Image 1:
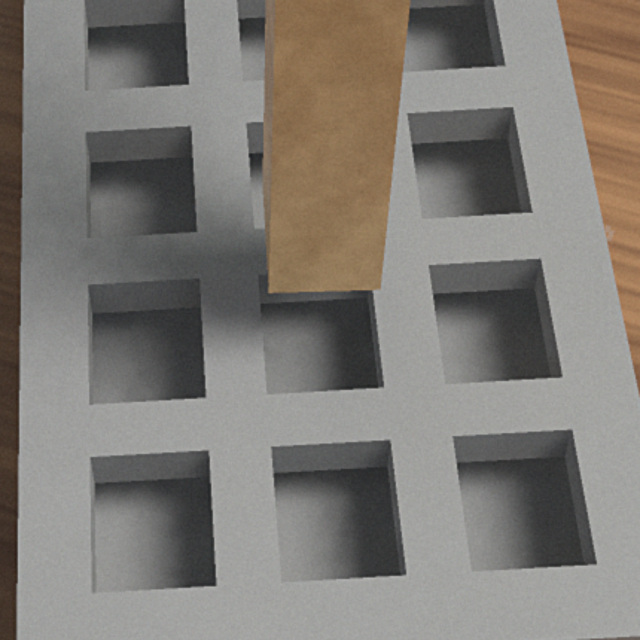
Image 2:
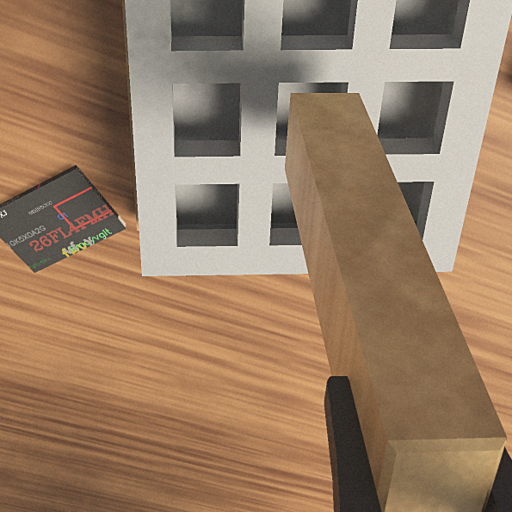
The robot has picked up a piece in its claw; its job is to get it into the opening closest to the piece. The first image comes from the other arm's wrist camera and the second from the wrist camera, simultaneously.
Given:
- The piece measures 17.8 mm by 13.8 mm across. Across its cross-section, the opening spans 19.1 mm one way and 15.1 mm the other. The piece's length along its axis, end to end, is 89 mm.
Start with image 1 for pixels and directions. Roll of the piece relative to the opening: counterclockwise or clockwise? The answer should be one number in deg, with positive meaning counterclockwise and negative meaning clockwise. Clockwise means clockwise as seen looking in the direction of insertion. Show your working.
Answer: Across its tip, its midline runs from (273, 243) to (366, 240)
Matched to the opening, that would run from (273, 244) to (366, 240)
So it's rolled about 1° clockwise
=> -1

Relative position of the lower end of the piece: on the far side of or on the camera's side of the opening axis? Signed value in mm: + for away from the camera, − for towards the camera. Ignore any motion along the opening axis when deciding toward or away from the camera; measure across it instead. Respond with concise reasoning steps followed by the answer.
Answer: Image 1: tip at (319, 242), opening at (319, 330)
Image 2: tip at (320, 129), opening at (310, 120)
Let g be the gap along the axis, d the offset away from image 1's camera, and s the offset to the right in image 1
s ≈ -0.4 mm
In image 1 it looks 11.1 mm out along the axis: 0.57 g + 0.82 d = 11.1
In image 2 it looks 2.3 mm out along the axis: 0.55 g - 0.78 d + 0.3 s = 2.3
Solving: g = 11.9 mm, d = 5.3 mm
=> 5.3

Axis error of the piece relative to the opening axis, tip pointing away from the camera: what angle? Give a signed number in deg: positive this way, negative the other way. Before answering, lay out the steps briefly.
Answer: If it were straight, the piece would be seen about 38° from end-on
It's seen about 41° from end-on
Its rear end leans 41 - 38 = 3° away from the camera, so its tip points towards the camera
=> -3

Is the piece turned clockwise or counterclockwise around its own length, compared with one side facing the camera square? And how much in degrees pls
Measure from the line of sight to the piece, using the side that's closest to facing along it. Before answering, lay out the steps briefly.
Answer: Across its tip, its midline runs from (273, 243) to (366, 240)
Square to the camera, that would run from (273, 239) to (366, 244)
So it's rolled about 6° counterclockwise
=> 6° counterclockwise

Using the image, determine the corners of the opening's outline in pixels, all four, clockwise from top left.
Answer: (257, 274), (370, 268), (384, 387), (267, 394)

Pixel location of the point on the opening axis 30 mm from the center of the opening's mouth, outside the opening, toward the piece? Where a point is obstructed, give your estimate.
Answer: (325, 183)

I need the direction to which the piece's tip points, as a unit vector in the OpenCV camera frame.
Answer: [0.02, 0.58, 0.81]

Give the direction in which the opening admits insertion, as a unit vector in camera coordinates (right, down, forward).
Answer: [0.04, 0.53, 0.85]

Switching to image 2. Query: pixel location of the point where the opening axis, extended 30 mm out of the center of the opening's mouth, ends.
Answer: (328, 203)

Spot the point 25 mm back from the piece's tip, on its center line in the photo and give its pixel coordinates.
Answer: (341, 196)

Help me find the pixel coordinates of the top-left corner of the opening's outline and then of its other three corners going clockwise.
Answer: (278, 82), (348, 82), (340, 155), (274, 155)

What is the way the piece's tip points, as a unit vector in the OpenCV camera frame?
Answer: [-0.05, -0.54, 0.84]

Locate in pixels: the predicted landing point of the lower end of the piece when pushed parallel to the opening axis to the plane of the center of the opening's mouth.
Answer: (313, 99)

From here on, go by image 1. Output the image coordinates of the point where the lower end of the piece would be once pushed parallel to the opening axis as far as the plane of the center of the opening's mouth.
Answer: (318, 297)
